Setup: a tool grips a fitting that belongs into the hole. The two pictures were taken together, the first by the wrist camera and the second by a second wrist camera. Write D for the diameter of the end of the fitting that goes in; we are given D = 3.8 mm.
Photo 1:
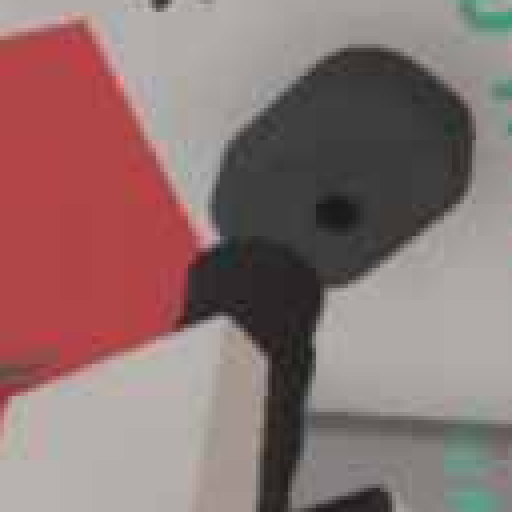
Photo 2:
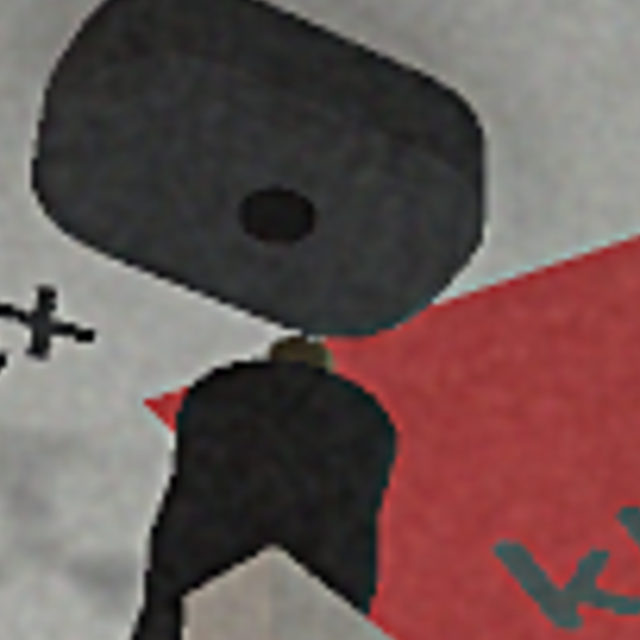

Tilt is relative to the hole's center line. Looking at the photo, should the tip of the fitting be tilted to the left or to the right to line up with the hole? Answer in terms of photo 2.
To the left.
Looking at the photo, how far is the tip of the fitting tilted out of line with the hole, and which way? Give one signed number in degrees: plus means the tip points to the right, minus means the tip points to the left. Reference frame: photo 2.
5°
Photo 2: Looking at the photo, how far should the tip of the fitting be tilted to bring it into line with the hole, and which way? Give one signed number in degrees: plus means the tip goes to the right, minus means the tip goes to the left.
-5°
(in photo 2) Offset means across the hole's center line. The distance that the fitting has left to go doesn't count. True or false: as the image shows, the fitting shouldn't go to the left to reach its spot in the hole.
False
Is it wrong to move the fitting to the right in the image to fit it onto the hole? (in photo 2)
Yes
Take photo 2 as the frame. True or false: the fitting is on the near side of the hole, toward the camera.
False
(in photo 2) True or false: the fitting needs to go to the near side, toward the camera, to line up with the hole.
True
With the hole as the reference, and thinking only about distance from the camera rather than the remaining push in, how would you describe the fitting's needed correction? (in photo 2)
Closer to the camera
